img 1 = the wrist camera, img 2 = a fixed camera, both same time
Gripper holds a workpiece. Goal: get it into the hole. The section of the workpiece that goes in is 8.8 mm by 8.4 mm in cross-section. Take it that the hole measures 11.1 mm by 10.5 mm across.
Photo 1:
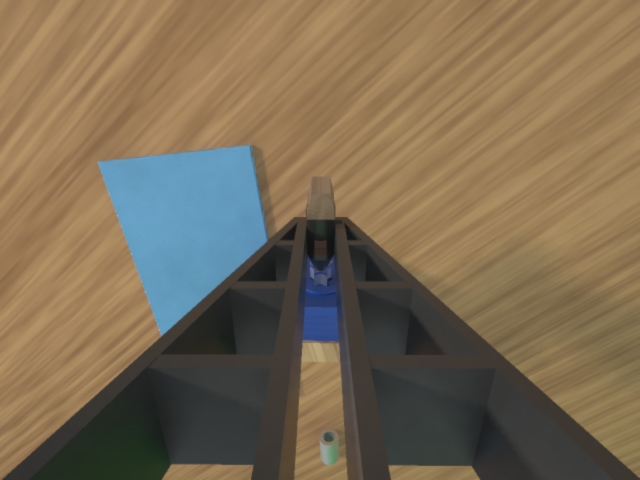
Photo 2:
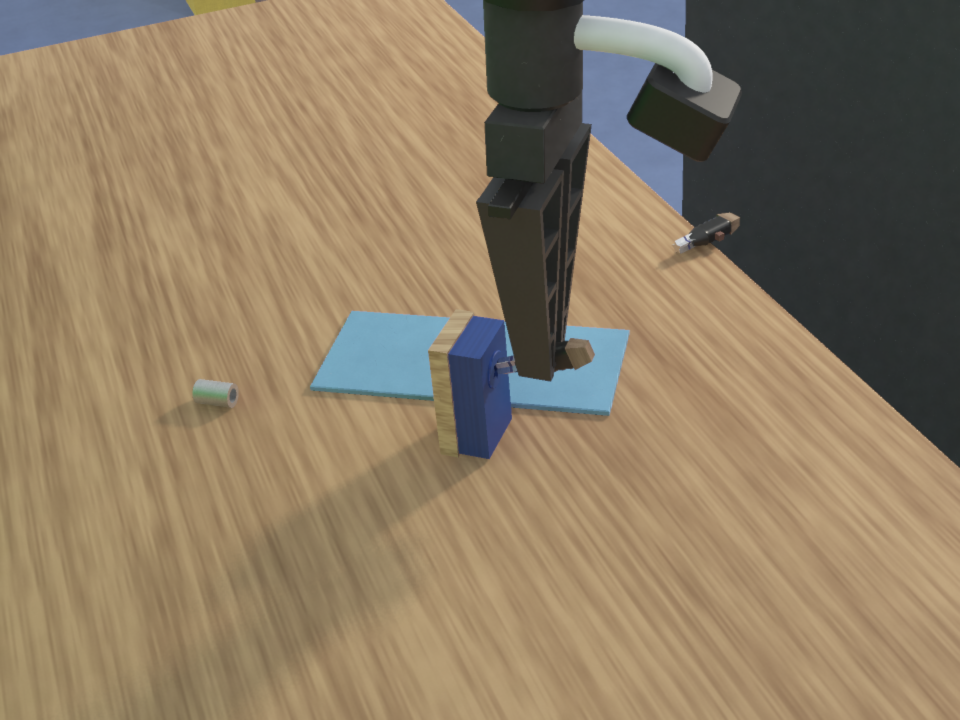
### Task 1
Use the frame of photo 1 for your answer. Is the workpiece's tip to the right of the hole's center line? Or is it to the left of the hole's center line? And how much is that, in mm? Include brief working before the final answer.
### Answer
Tip at [320, 279], hole at [321, 280]
Gap along the axis ≈ 1.5 mm
Pushed straight in, it lands at [320, 282]
Its miss has a component of 0.9 px to the left
Scale that way ≈ 2.3 px/mm
Offset = 0.9 / 2.3 = 0.4 mm
Answer: Left, 0.4 mm
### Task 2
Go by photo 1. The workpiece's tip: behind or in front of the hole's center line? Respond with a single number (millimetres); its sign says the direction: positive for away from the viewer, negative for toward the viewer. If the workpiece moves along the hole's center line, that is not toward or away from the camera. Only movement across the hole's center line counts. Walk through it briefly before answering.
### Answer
Photo 1: tip at [320, 279], hole at [321, 280]
Photo 2: tip at [499, 367], hole at [496, 369]
Let g be the gap along the axis, d the offset away from photo 1's camera, and s the offset to the right in photo 1
s ≈ -0.4 mm
In photo 1 it looks 0.4 mm out along the axis: 0.85 g + 0.53 d = 0.4
In photo 2 it looks -1.5 mm across the axis (down is positive): 0.79 d + 0.61 s = -1.5
Solving: g = 1.5 mm, d = -1.6 mm
Answer: -1.6
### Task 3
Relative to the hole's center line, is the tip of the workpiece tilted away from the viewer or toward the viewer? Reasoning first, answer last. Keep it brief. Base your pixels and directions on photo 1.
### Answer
If it were straight, the workpiece would be seen about 58° from end-on
It's seen about 38° from end-on
Its rear end leans 58 - 38 = 20° toward the viewer, so its tip points away from the viewer
Answer: Away
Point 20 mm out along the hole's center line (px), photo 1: [322, 239]
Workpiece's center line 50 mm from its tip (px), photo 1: [320, 187]
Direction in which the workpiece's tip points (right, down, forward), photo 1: [0.00, 0.68, 0.73]
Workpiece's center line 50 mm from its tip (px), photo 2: [587, 351]
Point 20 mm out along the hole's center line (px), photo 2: [533, 375]
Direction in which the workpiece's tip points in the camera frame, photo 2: [-0.85, 0.16, 0.50]
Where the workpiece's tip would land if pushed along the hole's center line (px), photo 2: [496, 366]
